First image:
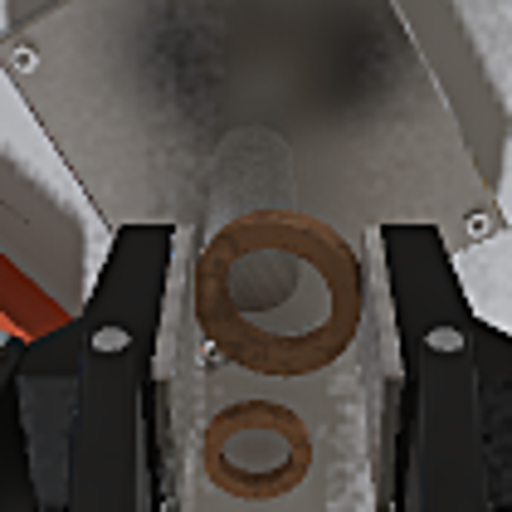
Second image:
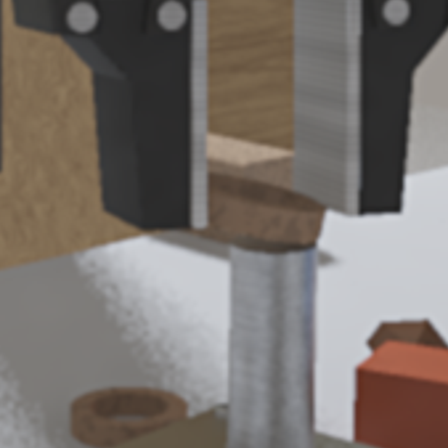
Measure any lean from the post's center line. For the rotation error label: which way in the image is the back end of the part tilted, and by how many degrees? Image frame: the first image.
Left, 12.5°
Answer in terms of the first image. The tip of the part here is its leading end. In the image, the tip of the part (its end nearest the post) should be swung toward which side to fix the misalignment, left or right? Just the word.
left
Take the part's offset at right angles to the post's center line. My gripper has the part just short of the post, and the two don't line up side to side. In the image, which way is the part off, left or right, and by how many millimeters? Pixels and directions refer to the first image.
Right, 4.8 mm
